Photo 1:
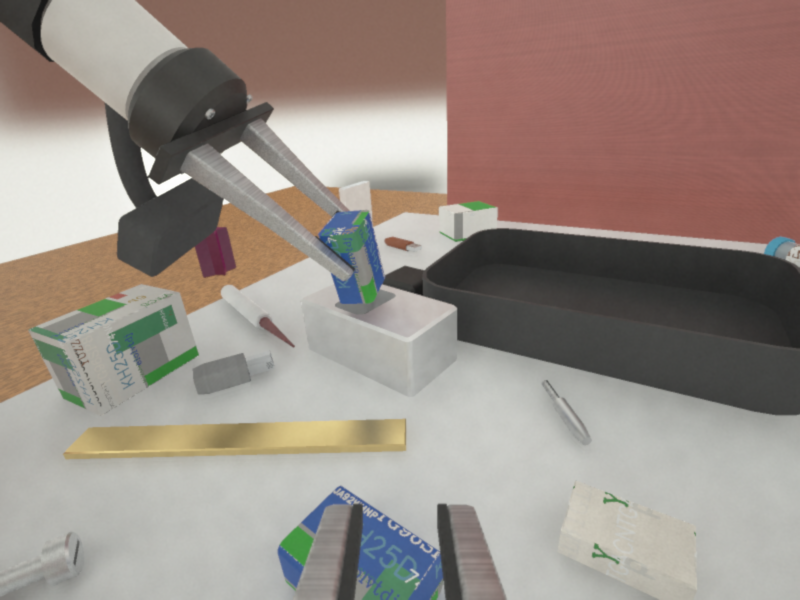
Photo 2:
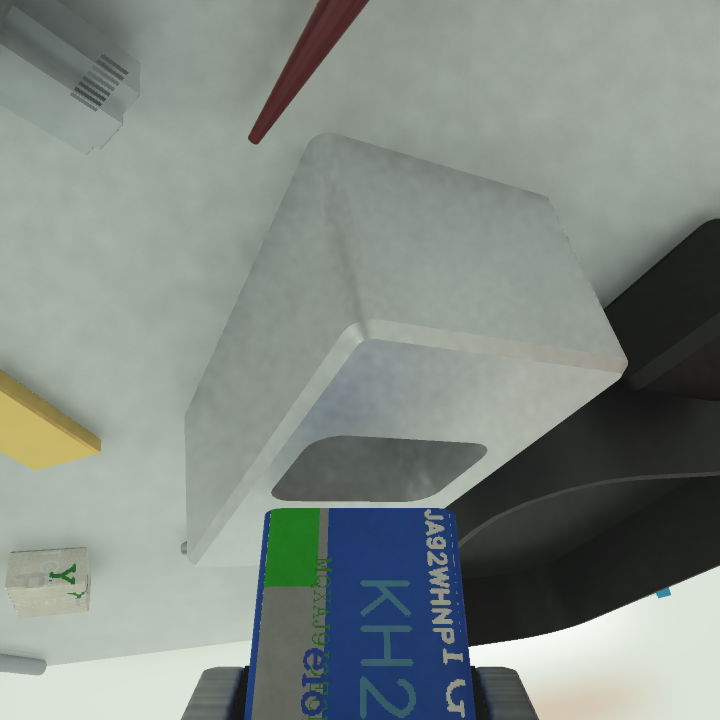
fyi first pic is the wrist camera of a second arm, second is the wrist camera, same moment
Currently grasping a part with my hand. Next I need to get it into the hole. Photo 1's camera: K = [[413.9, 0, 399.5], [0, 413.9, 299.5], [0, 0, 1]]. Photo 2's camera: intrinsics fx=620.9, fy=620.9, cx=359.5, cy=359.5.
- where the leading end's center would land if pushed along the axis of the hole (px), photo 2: (350, 480)
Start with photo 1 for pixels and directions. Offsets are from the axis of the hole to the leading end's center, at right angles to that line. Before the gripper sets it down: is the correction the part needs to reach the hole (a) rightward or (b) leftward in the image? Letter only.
a
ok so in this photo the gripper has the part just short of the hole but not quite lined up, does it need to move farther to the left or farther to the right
farther to the right
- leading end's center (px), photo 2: (360, 535)
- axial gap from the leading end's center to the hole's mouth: 10 mm
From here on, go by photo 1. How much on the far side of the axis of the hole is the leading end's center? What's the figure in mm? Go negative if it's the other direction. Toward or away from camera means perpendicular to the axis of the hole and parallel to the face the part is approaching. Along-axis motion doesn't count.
-5
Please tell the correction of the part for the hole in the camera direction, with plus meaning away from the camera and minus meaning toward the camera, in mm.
+5 mm
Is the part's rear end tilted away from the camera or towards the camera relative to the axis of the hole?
towards
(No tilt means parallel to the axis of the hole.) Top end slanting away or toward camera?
toward
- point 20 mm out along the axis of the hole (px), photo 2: (403, 588)
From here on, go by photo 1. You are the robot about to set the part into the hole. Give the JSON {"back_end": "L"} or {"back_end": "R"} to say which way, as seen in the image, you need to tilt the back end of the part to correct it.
{"back_end": "R"}
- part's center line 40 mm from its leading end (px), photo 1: (346, 228)
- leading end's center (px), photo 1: (363, 288)
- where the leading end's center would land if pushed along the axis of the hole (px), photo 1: (364, 303)
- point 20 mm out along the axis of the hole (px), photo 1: (362, 270)
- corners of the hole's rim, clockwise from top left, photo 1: (331, 305), (369, 286), (399, 294), (361, 316)
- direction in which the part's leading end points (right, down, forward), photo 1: [0.18, 0.82, 0.55]
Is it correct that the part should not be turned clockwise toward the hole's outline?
No
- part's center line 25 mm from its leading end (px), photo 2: (360, 702)
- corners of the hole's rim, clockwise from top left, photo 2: (316, 433), (499, 444), (426, 502), (263, 500)
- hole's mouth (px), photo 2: (379, 473)
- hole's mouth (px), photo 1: (365, 300)
